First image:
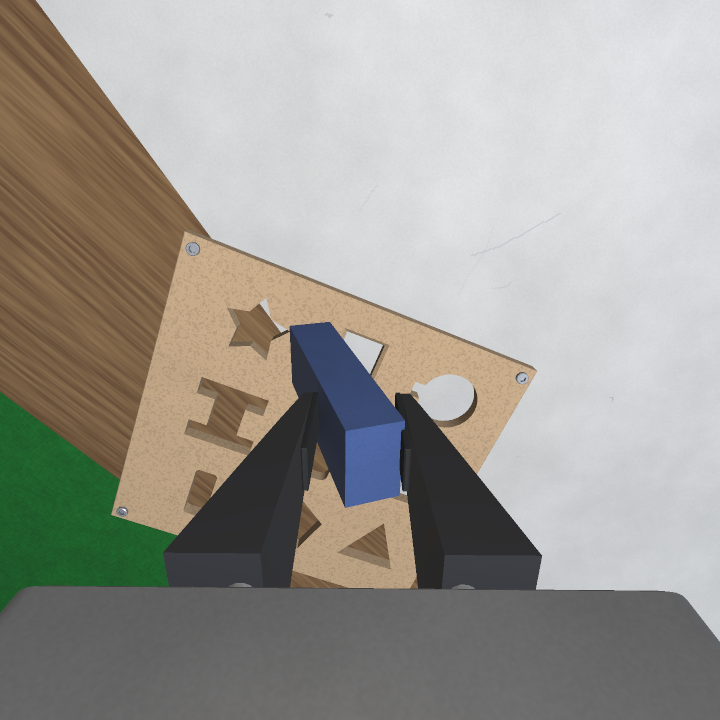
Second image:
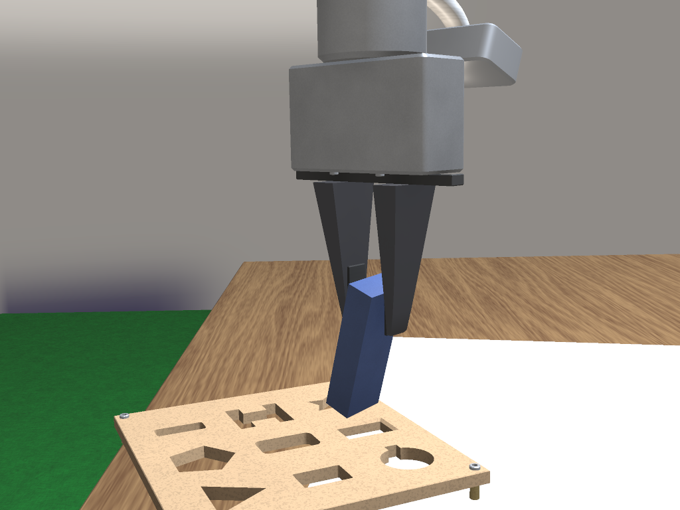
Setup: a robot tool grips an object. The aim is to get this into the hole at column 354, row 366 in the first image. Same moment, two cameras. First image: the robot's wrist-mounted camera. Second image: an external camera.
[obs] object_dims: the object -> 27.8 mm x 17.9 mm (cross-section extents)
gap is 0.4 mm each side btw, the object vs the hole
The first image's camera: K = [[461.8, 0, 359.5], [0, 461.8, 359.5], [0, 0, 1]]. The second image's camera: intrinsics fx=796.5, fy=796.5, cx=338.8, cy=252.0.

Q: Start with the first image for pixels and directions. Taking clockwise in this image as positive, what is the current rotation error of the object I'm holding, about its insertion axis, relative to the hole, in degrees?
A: -22°
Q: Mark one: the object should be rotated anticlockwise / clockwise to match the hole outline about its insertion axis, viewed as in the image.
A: clockwise
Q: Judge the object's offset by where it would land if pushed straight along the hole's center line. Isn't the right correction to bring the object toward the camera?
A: No
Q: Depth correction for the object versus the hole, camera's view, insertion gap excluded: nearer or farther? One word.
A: farther
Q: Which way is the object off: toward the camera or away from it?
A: Toward the camera, 6.4 mm.
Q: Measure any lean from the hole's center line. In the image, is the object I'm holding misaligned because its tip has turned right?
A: No
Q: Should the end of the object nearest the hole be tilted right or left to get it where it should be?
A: right
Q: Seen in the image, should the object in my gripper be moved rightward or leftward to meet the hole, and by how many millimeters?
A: Rightward, 20.7 mm
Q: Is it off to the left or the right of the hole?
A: left
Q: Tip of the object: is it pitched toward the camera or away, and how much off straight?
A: Toward, 2°
